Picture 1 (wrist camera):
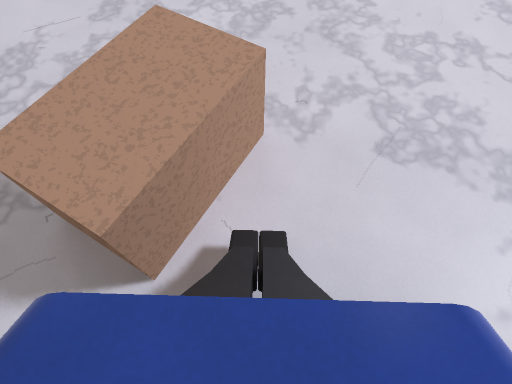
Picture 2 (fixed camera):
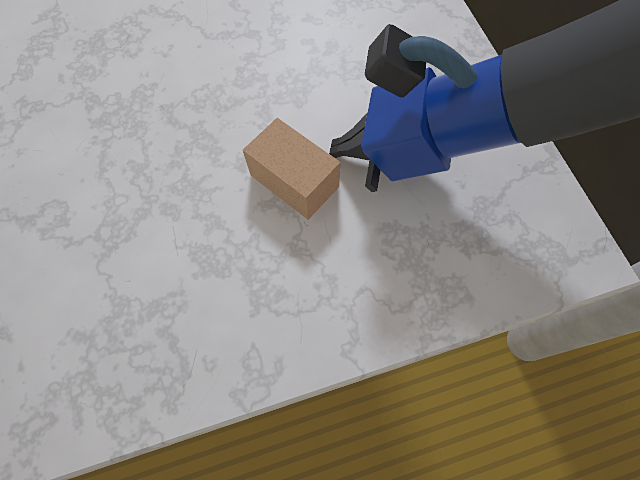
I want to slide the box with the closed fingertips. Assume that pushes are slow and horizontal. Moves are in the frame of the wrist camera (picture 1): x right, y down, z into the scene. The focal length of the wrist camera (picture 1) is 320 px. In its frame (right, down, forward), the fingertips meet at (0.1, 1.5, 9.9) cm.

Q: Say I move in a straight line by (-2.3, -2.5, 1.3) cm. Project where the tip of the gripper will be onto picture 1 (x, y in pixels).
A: (193, 163)

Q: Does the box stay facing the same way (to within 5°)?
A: No

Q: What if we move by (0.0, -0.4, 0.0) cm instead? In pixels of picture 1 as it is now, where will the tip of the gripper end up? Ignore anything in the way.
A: (258, 225)
